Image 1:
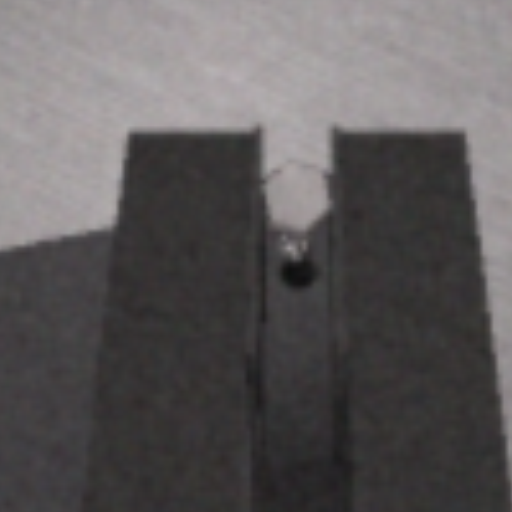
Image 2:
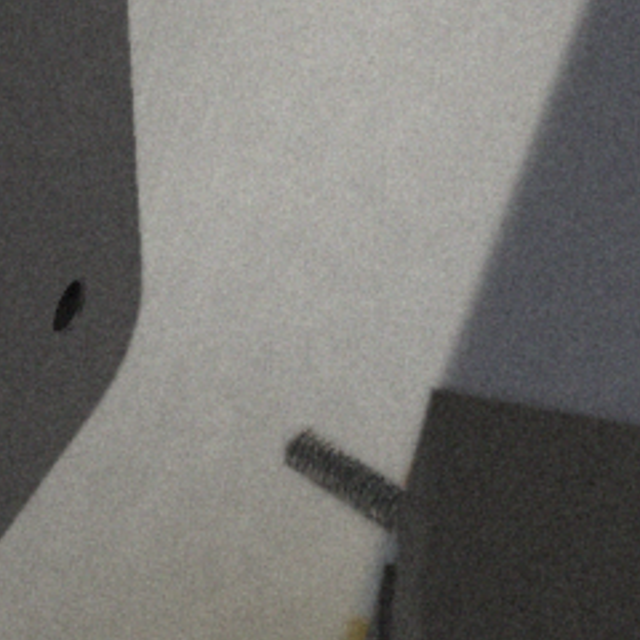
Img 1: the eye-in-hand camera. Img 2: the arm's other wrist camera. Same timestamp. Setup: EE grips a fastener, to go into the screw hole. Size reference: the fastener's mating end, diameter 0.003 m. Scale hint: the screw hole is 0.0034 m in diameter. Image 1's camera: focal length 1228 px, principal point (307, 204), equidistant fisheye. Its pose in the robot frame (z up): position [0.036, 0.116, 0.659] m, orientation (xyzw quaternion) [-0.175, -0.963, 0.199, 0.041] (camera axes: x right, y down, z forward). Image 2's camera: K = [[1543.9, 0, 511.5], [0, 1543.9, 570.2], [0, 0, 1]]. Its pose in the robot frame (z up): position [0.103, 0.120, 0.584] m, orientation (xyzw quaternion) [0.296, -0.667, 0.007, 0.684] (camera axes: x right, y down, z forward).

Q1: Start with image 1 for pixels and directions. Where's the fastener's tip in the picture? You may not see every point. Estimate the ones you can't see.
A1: (294, 241)
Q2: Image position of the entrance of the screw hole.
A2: (299, 271)
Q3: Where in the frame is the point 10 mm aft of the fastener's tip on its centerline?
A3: (295, 220)
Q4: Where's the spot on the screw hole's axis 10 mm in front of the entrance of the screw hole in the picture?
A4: (299, 232)
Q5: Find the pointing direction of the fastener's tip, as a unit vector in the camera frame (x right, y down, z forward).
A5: [-0.02, 0.19, 0.98]
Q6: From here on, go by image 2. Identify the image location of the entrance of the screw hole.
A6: (70, 308)
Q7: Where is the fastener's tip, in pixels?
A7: (296, 444)
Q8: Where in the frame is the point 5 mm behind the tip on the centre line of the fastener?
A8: (364, 489)
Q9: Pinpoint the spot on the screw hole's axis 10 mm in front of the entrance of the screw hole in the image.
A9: (217, 371)
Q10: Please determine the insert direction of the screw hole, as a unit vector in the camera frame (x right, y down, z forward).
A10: [-0.92, -0.40, 0.06]
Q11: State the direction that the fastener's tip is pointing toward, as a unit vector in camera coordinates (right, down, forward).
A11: [-0.82, -0.53, 0.21]
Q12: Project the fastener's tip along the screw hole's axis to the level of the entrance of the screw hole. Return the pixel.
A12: (38, 333)
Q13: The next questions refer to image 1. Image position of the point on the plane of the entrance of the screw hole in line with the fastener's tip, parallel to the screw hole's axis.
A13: (294, 306)
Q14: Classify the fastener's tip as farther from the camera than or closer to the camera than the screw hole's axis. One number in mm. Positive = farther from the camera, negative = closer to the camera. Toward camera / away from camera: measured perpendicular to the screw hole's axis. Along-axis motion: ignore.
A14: -3.6
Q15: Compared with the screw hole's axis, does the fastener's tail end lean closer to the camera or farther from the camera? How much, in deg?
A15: 13 deg closer
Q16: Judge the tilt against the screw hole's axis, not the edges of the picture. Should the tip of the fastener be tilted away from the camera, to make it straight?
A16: No
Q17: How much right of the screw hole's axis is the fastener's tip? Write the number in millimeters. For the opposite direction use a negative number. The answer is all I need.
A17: -0.4
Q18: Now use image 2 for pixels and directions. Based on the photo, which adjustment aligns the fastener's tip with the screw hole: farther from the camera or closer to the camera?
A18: farther
